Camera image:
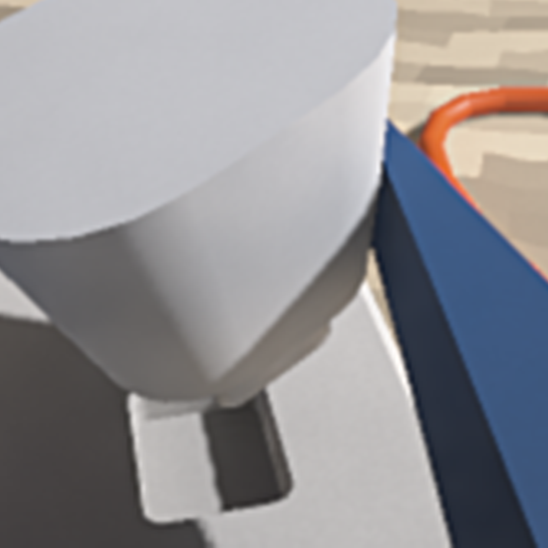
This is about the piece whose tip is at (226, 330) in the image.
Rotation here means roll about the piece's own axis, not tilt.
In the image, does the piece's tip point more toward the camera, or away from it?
away

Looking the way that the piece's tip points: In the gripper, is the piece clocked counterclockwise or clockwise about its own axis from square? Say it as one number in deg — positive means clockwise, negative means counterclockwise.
-31

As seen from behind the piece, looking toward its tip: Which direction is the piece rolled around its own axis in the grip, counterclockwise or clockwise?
counterclockwise

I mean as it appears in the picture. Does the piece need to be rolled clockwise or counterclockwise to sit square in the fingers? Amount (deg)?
31° clockwise
